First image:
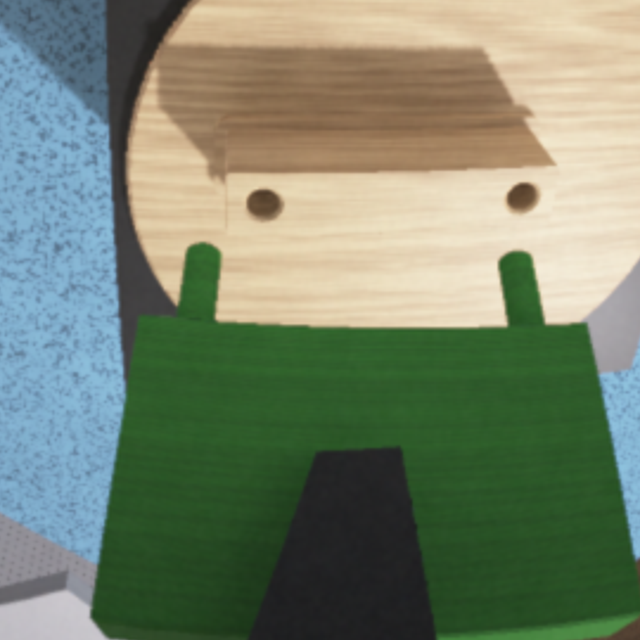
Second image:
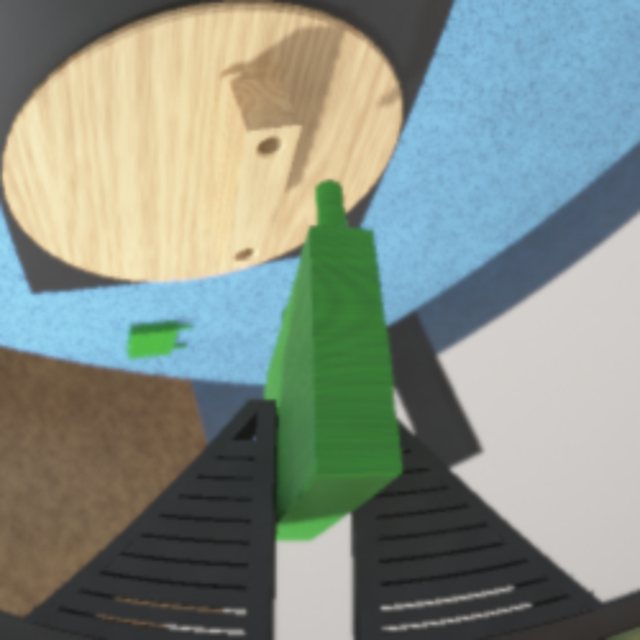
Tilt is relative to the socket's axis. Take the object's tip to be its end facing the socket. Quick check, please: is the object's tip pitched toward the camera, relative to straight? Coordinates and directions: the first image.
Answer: Yes
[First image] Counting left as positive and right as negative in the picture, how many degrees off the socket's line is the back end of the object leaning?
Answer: 11°
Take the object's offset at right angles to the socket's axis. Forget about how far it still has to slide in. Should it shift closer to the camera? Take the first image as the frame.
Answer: No
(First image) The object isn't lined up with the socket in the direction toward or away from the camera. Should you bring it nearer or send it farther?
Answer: Farther
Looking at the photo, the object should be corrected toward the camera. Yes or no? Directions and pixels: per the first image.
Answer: No
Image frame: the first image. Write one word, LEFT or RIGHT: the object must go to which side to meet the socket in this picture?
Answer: RIGHT
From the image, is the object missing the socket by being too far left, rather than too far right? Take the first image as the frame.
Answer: Yes
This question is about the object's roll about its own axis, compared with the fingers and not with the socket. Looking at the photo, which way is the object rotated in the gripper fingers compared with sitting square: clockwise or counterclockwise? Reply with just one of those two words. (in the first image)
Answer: clockwise
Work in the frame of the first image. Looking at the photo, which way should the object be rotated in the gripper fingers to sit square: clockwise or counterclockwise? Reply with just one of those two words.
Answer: counterclockwise
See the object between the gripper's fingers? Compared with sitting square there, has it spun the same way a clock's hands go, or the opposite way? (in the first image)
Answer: It has spun the same way as a clock's hands, by 11°.
